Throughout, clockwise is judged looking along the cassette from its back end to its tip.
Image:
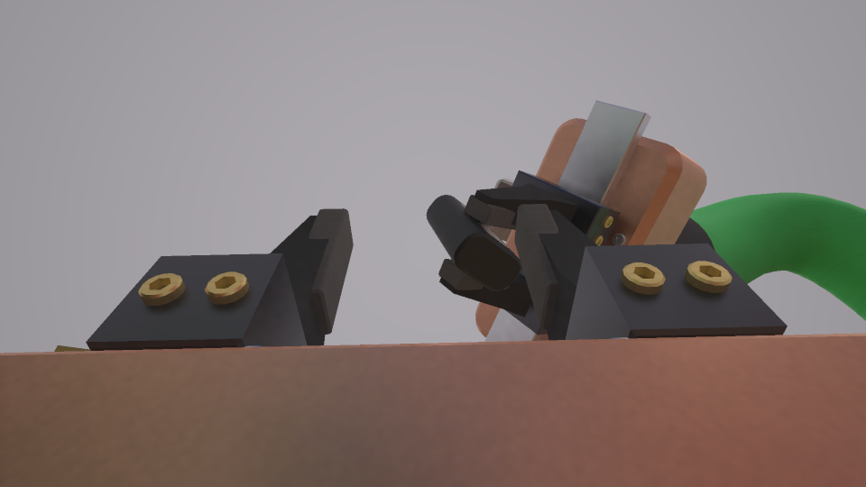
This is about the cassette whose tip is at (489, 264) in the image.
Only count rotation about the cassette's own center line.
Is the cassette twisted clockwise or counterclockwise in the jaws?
Counterclockwise

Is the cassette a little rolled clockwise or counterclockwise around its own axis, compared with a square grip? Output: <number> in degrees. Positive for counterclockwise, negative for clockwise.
18

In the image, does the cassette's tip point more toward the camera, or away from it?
Toward
